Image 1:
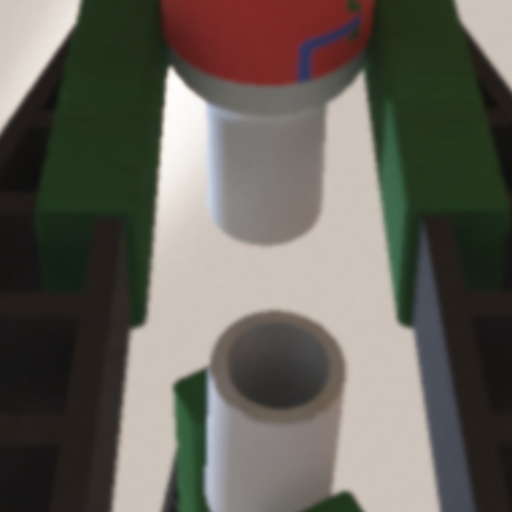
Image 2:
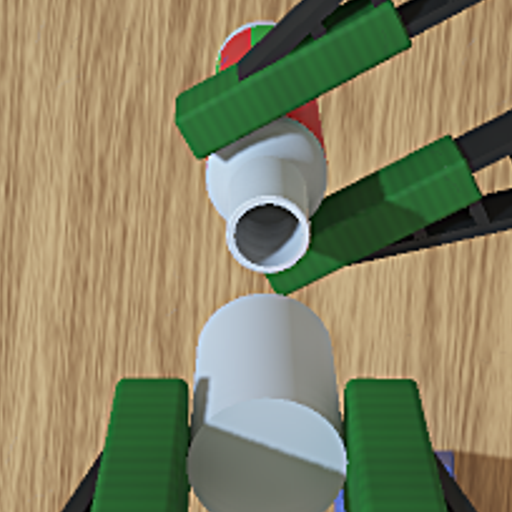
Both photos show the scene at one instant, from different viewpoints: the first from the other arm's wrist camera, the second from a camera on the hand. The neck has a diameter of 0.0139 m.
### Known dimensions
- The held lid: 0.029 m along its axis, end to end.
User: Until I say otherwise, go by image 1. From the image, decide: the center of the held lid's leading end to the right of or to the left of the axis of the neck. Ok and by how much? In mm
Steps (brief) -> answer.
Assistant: Leading end at (278, 364), neck at (265, 203)
Gap along the axis ≈ 33.5 mm
Pushed straight on, it lands at (281, 190)
Its miss has a component of 16.5 px to the right
Scale that way ≈ 8.18 px/mm
Offset = 16.5 / 8.18 = 2.0 mm
Answer: Right, 2.0 mm
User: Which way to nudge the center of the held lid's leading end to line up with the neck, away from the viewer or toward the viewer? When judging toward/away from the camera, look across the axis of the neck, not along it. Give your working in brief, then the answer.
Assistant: Image 1: leading end at (278, 364), neck at (265, 203)
Image 2: leading end at (264, 353), neck at (268, 235)
Let g be the gap along the axis, d the offset away from image 1's camera, and s the offset to the right in image 1
s ≈ 2.0 mm
In image 1 it looks 21.6 mm out along the axis: 0.69 g - 0.72 d + 0.01 s = 21.6
In image 2 it looks -1.0 mm across the axis (right is positive): -0.88 d + 0.47 s = -1.0
Solving: g = 33.6 mm, d = 2.2 mm
Answer: Toward
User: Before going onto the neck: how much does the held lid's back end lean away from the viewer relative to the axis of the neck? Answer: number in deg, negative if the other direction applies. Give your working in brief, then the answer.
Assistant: Leading end at (278, 364)
20 mm back along its center line: (271, 452)
If it were straight, that would be at (276, 450)
The difference has a component of 2.7 px toward the viewer
At about 6.23 px/mm, that's 2.7 / 6.23 = 0.4 mm
Its back end leans asin(0.4 / 20) = 1° that way, so its leading end points away from the viewer
Answer: -1
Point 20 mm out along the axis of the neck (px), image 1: (263, 312)
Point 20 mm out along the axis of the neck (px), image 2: (269, 291)
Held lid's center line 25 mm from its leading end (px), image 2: (266, 450)
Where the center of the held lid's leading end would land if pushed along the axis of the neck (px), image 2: (263, 251)
